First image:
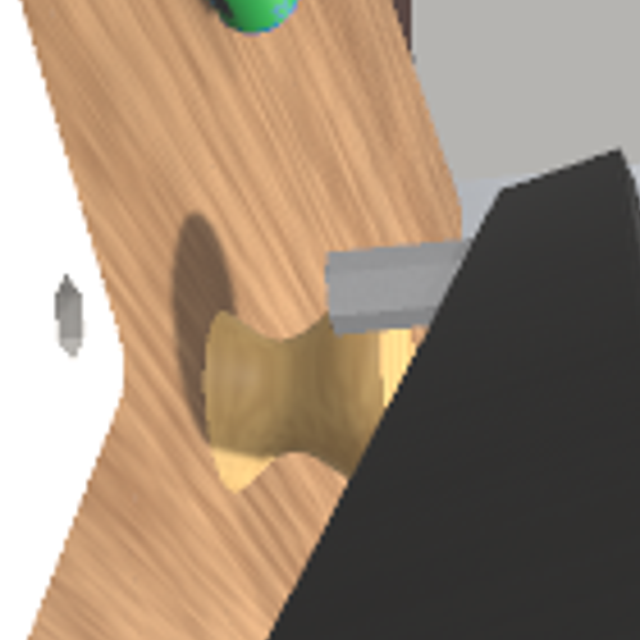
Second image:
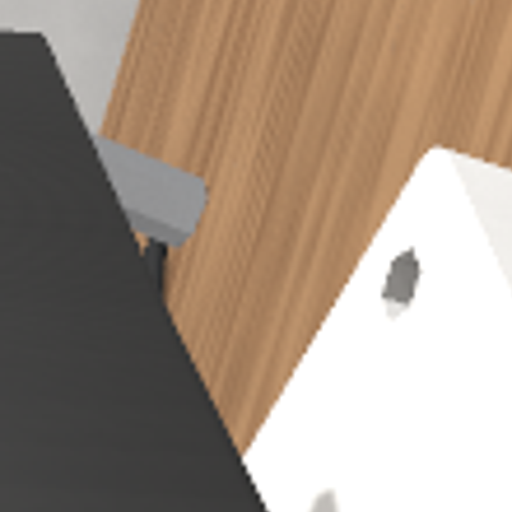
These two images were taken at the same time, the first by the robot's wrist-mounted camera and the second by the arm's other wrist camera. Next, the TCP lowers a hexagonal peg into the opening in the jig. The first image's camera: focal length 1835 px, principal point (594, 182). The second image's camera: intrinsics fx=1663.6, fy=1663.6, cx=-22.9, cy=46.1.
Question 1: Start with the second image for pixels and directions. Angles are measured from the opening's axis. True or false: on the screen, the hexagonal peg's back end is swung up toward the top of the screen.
True
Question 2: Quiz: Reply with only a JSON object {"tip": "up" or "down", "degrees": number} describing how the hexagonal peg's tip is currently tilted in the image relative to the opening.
{"tip": "down", "degrees": 6}
